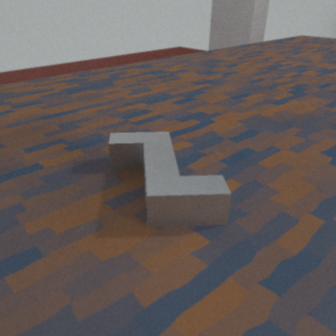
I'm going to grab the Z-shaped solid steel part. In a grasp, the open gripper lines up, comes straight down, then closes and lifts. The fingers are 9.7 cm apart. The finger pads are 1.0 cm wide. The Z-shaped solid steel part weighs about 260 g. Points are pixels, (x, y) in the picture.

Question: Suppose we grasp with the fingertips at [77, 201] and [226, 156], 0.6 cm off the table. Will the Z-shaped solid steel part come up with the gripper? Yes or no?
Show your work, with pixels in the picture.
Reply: Way in: clear.
The fingers overlap it by 1.1 cm from their tips.
Width at the pads: 2.5 cm
Once gripped, the pads press on it head-on.
Weight: about 260 g
Center of mass: [159, 171], 0.1 cm horizontally from the middle of where it's gripped
The pads can hold that.
Answer: Yes
